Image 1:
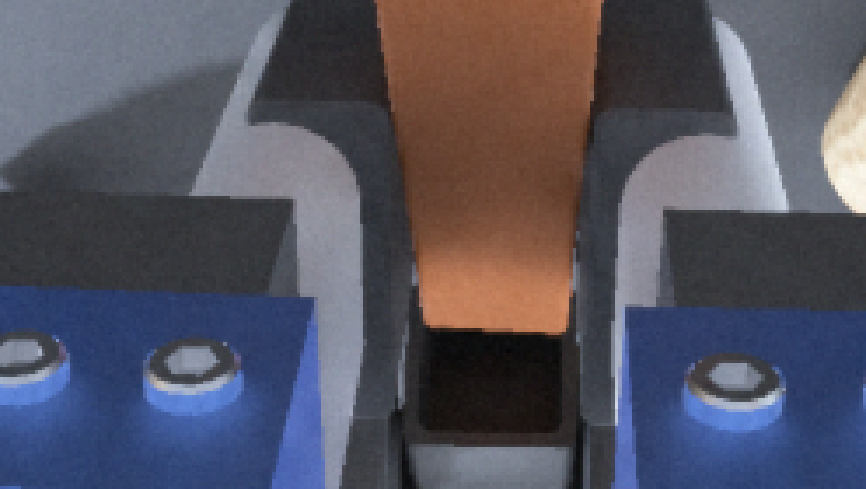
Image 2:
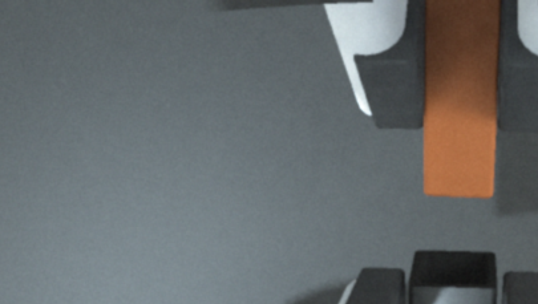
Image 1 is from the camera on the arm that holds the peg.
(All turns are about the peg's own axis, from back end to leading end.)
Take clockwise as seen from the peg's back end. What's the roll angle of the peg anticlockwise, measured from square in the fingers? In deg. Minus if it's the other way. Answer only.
-2

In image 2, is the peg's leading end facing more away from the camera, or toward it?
Away

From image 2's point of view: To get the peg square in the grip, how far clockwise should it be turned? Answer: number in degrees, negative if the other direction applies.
-2

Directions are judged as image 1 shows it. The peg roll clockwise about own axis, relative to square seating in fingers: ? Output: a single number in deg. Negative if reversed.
+2

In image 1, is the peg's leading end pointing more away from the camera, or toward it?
Away
